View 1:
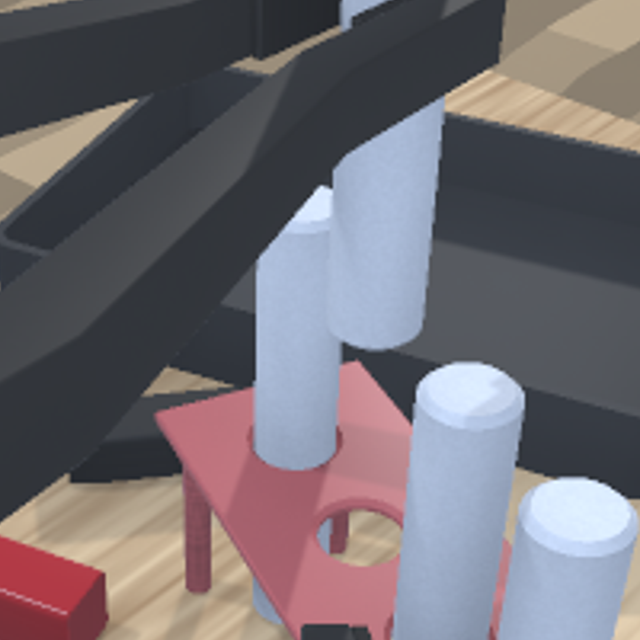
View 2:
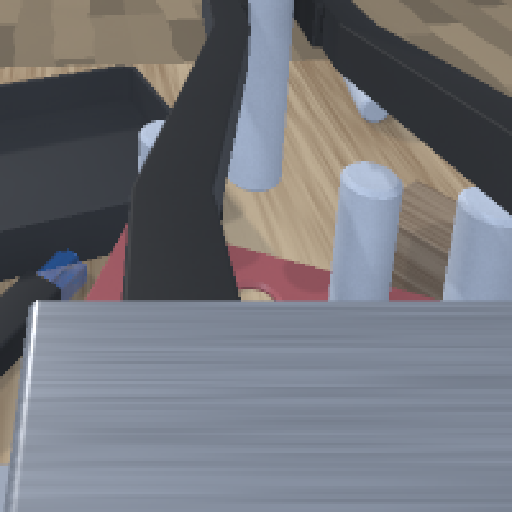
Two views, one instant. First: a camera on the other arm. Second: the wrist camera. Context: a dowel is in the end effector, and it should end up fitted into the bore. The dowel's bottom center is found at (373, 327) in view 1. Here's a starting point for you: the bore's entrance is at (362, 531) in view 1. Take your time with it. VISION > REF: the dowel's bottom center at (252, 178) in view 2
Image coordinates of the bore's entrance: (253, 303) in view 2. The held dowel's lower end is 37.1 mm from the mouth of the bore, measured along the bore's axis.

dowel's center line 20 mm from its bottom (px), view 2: (257, 107)
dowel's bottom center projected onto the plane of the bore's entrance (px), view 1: (359, 520)
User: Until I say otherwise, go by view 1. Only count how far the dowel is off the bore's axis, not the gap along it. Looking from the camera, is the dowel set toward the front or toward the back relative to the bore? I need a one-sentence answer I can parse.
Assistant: It is set toward the back.
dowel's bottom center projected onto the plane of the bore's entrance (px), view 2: (244, 298)
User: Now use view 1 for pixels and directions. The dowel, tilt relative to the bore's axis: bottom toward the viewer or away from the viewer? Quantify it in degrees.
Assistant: 0°
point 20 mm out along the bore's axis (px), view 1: (369, 432)
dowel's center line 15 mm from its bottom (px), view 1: (380, 236)
